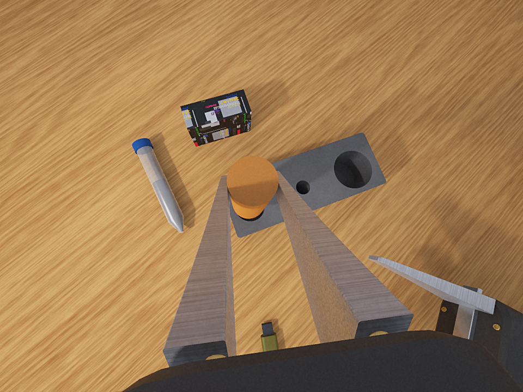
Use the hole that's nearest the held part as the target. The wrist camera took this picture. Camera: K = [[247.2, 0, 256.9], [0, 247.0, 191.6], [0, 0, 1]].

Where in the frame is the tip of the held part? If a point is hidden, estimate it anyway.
[248, 202]
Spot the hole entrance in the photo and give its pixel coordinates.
[250, 206]
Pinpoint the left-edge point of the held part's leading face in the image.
[232, 202]
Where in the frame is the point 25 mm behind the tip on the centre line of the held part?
[249, 198]
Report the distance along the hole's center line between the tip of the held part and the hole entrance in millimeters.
Hard to tell when looking along the axis: roughly 9 to 36 mm. A side view would settle it.
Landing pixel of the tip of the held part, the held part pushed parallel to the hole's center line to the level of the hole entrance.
[247, 205]
